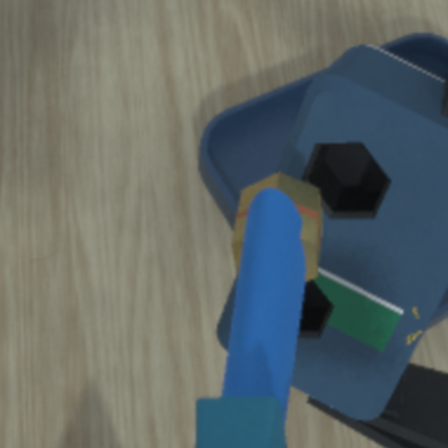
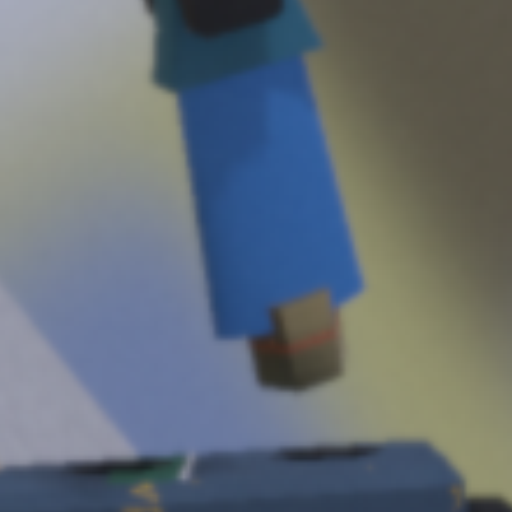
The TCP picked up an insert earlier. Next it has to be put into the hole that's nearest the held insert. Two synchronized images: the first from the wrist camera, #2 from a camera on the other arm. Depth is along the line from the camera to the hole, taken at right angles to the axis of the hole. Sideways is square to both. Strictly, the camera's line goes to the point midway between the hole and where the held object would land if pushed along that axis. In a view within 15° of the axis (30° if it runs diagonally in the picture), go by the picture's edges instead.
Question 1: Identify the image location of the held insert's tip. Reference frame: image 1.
(283, 203)
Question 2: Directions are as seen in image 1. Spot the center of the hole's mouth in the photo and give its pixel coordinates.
(345, 181)
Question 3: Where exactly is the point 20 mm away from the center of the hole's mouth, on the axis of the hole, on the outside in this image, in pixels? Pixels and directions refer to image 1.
(292, 250)
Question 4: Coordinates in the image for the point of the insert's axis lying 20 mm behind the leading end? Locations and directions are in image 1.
(267, 317)
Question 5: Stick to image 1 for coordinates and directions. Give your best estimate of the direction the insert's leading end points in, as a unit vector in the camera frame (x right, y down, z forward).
[-0.02, -0.62, 0.79]
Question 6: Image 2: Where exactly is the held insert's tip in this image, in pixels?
(303, 371)
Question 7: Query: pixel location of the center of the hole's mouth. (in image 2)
(328, 453)
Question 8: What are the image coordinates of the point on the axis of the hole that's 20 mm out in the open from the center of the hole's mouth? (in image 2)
(315, 277)
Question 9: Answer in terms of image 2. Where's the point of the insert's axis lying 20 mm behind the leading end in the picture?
(270, 214)
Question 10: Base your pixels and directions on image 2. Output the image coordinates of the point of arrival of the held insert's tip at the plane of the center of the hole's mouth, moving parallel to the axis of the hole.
(309, 448)
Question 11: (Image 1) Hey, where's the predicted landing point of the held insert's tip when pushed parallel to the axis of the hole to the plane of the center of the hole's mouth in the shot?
(307, 175)
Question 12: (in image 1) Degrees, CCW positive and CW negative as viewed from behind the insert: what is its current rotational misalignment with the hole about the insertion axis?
21°
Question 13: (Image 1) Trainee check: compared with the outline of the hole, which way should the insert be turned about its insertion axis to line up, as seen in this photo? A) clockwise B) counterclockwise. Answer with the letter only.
A
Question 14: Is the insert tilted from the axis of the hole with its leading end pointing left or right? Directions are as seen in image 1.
Left
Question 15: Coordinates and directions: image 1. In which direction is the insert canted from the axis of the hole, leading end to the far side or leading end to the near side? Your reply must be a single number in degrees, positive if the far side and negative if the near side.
-3
